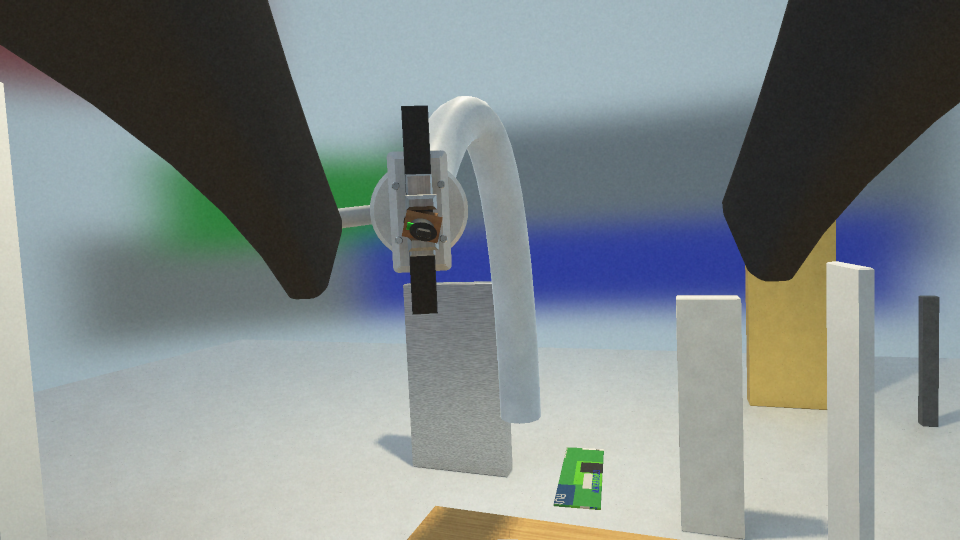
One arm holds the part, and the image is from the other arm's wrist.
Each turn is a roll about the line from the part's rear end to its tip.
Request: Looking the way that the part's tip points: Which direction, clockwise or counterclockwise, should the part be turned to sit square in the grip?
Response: Clockwise
